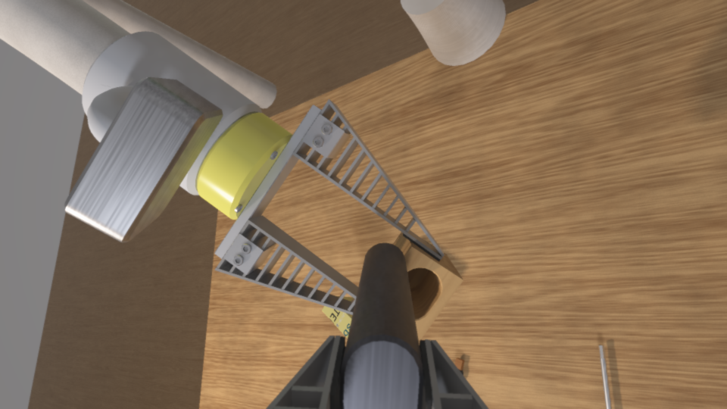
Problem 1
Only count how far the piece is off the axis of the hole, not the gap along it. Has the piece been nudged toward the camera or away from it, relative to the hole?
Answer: Toward it
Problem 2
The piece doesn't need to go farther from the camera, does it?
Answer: Yes, it does.
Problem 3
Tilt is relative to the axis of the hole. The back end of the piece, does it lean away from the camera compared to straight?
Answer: No
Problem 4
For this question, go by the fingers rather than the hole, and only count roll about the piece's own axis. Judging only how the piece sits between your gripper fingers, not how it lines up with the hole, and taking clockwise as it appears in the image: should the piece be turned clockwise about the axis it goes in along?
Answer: No
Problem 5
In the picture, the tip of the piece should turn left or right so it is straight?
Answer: left
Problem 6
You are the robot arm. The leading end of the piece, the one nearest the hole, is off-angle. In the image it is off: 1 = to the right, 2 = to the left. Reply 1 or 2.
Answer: 1
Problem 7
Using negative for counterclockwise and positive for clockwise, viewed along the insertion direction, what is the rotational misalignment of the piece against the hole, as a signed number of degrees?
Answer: -30°
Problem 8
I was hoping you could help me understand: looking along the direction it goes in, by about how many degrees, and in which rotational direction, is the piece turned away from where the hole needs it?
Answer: 30° counterclockwise
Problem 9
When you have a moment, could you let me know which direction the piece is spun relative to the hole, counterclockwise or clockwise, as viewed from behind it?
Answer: Counterclockwise
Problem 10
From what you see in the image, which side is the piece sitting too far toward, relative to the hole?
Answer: The left
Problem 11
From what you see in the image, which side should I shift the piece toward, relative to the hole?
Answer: The right
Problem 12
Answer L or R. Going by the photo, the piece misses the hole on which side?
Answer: L
